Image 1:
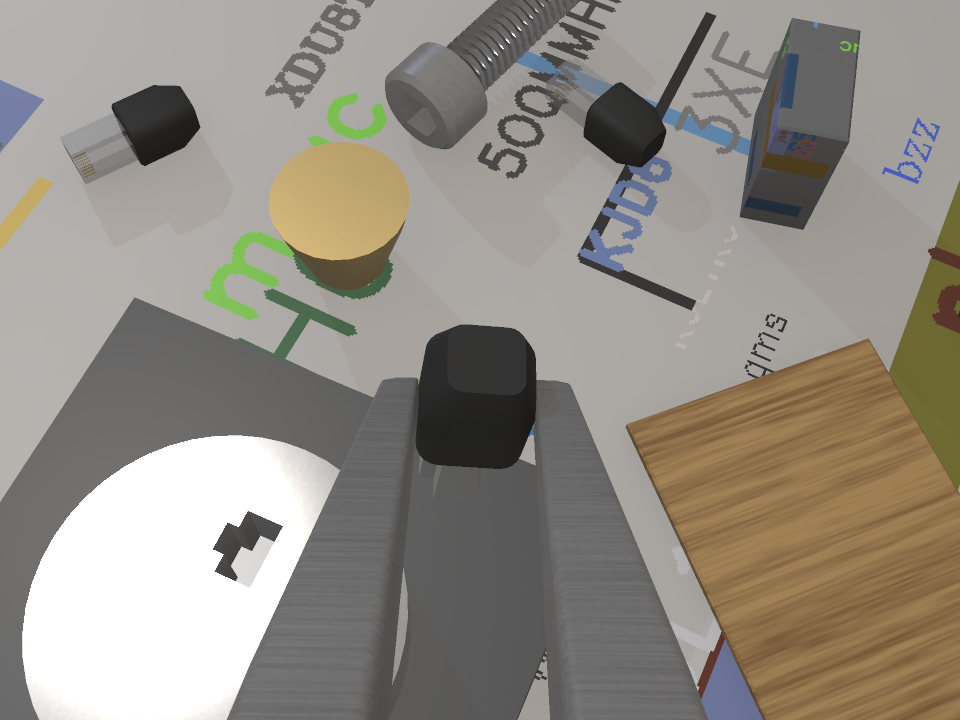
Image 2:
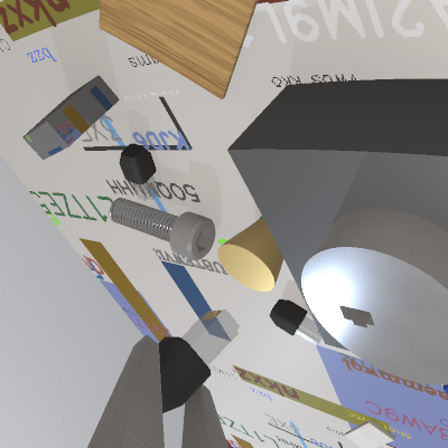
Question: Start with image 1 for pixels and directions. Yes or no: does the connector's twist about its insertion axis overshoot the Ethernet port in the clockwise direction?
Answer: No

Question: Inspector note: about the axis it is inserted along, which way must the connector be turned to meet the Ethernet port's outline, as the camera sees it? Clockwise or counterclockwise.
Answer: clockwise

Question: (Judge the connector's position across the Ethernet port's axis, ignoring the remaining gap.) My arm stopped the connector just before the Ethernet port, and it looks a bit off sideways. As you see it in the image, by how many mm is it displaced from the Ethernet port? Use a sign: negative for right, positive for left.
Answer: -35.0 mm

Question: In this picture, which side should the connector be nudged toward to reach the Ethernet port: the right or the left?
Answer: It should be nudged toward the left.

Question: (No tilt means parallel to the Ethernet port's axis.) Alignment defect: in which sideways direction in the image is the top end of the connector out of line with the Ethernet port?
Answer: Right
